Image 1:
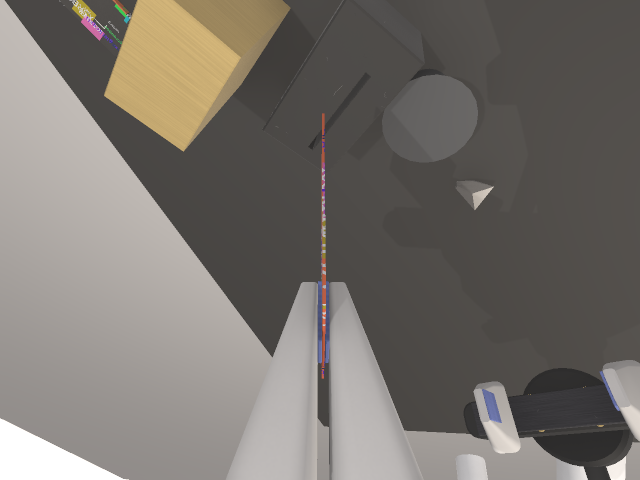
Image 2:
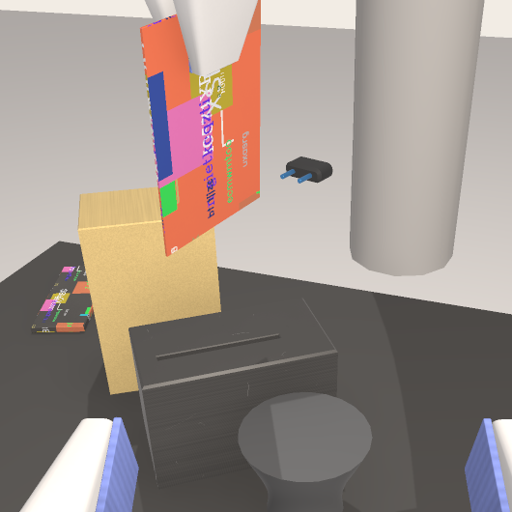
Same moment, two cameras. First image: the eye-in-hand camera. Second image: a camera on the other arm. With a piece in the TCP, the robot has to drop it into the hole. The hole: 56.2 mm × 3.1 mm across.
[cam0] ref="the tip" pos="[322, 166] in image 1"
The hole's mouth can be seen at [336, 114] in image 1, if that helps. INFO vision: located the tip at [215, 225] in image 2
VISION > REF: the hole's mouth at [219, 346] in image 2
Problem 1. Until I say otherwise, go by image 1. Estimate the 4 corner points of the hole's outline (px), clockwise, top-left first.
[365, 72], [370, 76], [312, 150], [307, 147]
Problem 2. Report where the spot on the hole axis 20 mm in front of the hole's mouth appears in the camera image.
[331, 130]
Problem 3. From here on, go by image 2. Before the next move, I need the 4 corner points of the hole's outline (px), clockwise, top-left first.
[156, 356], [278, 334], [280, 337], [157, 360]
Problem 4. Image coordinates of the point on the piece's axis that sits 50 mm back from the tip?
[209, 109]
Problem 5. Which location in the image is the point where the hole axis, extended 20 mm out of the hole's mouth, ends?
[216, 308]
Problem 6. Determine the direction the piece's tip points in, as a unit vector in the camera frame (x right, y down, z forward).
[-0.04, 0.71, 0.71]
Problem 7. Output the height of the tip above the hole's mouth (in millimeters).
59 mm
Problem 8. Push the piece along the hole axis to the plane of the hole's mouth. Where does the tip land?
[224, 345]
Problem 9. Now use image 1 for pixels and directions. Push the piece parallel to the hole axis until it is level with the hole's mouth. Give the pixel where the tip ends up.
[339, 111]
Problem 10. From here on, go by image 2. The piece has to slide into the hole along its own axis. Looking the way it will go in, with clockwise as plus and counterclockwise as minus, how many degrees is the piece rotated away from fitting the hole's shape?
-34°
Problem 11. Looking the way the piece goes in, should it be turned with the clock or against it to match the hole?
With it
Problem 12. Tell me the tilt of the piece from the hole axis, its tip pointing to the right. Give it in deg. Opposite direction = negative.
-1
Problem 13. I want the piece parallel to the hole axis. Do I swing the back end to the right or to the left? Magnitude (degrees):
Left, 1 deg
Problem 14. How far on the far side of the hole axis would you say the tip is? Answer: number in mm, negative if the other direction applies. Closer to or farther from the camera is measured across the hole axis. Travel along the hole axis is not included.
0
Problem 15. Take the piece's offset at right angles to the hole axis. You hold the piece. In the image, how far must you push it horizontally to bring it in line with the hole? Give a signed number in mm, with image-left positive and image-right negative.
+2 mm
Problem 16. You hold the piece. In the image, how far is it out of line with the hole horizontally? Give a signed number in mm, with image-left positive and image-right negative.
-2 mm
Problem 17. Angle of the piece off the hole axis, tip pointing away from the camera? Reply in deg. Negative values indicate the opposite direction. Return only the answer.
12
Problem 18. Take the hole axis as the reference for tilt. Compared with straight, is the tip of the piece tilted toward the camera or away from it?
The tip is tilted 12° away from the camera.
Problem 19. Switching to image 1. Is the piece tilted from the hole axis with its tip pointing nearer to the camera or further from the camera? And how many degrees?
Nearer, 5 deg
